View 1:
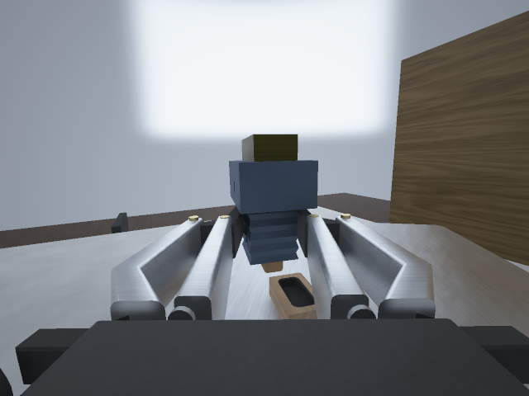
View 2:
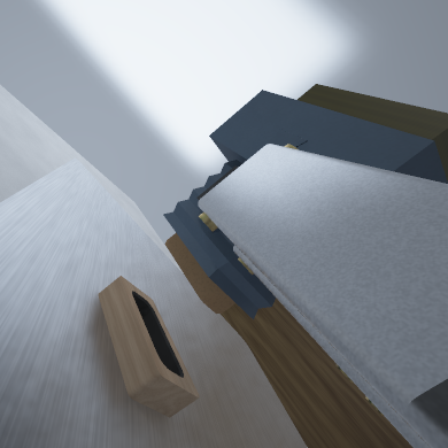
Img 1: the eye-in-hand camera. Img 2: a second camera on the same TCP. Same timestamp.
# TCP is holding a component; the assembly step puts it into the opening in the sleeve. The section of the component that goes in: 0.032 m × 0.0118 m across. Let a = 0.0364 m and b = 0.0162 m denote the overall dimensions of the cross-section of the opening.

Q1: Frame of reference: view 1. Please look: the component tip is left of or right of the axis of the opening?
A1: left
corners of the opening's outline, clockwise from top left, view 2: (131, 289), (150, 304), (185, 377), (162, 364)
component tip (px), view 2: (188, 275)
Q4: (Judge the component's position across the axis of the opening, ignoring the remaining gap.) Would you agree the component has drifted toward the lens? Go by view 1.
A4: Yes
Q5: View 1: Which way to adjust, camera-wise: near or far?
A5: Far.
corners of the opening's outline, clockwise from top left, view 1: (277, 279), (296, 276), (317, 303), (294, 307)
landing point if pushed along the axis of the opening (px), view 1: (268, 300)
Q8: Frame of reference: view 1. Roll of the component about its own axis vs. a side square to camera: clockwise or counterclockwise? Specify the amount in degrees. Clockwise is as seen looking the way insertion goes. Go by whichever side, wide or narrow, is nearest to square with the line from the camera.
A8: 14° counterclockwise
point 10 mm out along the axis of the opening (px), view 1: (295, 278)
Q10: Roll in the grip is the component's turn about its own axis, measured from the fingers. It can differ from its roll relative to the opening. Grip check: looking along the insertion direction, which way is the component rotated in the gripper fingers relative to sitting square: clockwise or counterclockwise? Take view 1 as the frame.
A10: Counterclockwise
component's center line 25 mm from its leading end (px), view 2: (243, 233)
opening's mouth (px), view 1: (295, 290)
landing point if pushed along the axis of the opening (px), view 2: (129, 321)
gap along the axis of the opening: 29.1 mm
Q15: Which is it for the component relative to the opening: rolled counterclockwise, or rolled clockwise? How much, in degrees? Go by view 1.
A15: 2° clockwise
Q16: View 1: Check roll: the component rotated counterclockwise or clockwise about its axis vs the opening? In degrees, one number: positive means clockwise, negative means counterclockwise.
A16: 2
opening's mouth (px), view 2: (155, 330)
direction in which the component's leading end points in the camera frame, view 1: [0.02, 0.98, 0.18]
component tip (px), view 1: (268, 261)
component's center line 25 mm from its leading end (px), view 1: (267, 225)
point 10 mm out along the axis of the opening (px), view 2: (173, 316)
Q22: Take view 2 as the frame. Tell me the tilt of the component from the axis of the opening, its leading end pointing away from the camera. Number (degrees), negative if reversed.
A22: 0
